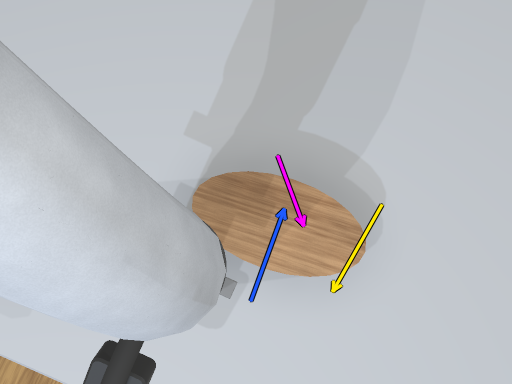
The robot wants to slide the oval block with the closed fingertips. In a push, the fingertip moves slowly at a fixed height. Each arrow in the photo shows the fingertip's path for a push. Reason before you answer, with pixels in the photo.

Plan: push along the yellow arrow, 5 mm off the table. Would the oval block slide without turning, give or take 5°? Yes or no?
Center of mass: (278, 224)
Path: (381, 205) to (333, 290)
Looking along the push, its line passes 63 mm left of the center of mass.
Pushing on the left turns it clockwise.
Answer: No
